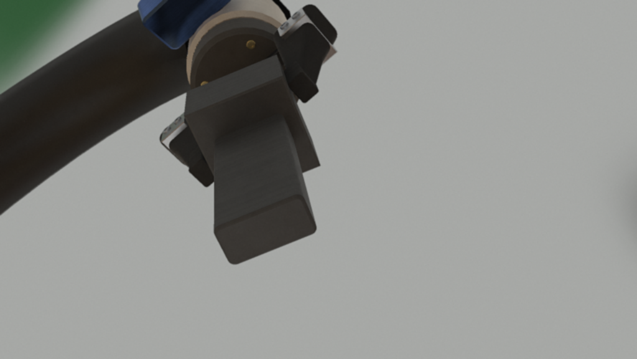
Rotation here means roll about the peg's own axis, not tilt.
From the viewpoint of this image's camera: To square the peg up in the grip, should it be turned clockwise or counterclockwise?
Counterclockwise
